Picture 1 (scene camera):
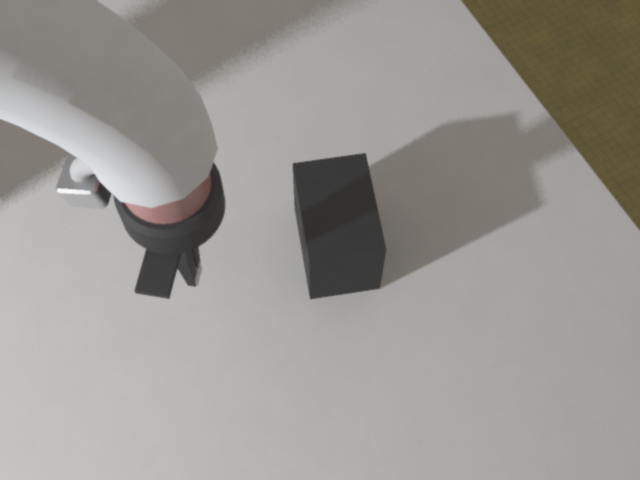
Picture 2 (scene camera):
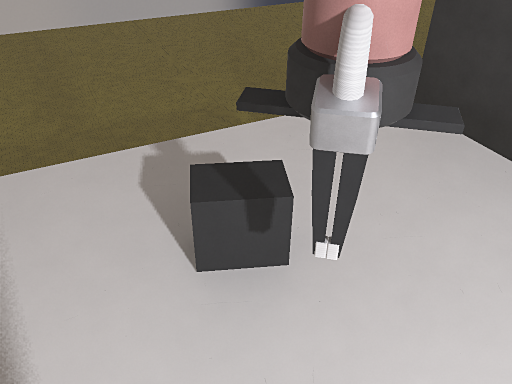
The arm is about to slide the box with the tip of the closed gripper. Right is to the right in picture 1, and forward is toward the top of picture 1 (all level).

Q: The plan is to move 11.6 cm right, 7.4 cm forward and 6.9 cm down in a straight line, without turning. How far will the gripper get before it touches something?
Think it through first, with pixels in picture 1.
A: Path of the gripper's tip: [194, 276] to [334, 231]
Height above the table: 10.4 cm to 3.5 cm
After 10.8 cm, a finger hits the box at [301, 215].
Answer: About 10.8 cm
